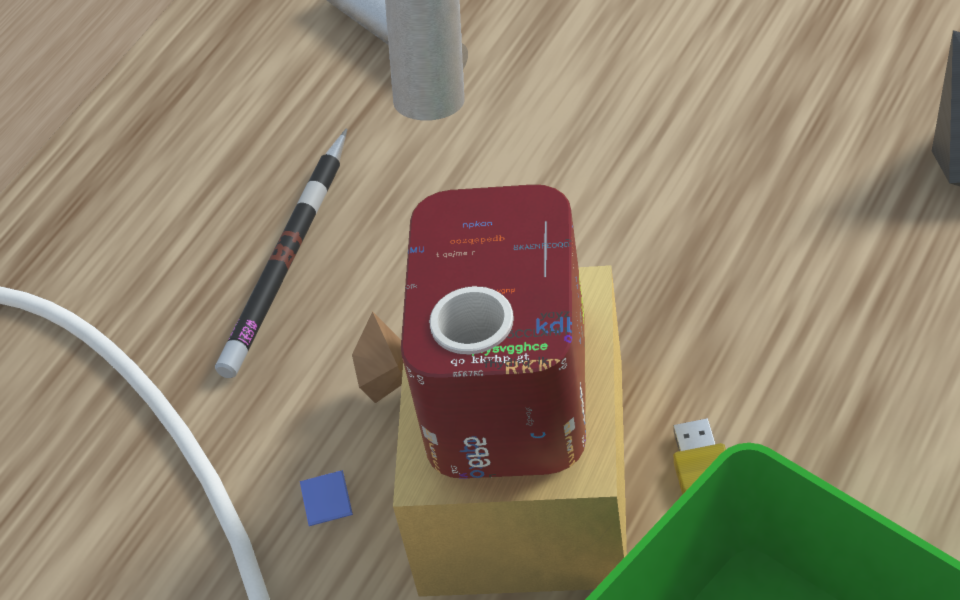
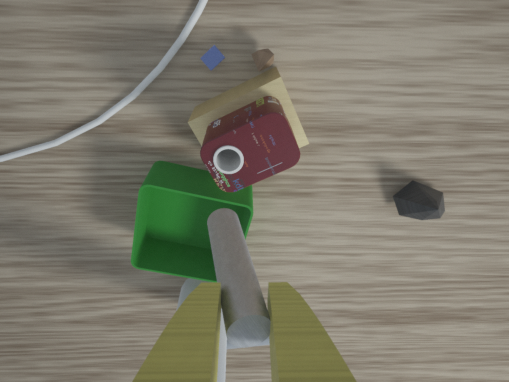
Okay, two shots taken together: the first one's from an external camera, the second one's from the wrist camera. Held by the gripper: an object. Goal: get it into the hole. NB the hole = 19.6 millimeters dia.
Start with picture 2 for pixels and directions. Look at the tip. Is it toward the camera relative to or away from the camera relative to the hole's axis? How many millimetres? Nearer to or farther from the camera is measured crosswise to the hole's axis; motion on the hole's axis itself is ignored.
0.0 mm
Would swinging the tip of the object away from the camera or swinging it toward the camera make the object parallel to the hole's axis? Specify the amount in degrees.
toward, 1°
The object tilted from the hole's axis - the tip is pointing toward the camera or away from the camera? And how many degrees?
away, 1°
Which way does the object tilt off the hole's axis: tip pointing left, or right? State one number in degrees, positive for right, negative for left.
-11
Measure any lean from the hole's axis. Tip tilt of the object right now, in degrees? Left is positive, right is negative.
+11°
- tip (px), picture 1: [428, 100]
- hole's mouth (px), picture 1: [470, 317]
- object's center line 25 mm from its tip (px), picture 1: [423, 14]
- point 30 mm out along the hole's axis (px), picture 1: [457, 248]
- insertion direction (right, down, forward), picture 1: [0.12, 0.64, 0.75]
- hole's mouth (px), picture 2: [228, 160]
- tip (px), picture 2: [223, 221]
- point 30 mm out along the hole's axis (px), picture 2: [226, 177]
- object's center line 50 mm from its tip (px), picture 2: [237, 282]
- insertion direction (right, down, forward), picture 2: [-0.02, -0.49, 0.87]
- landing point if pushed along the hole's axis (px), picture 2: [228, 160]
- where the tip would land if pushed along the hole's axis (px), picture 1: [471, 316]
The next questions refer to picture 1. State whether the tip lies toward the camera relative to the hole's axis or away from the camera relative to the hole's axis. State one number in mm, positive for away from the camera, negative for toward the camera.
0.3
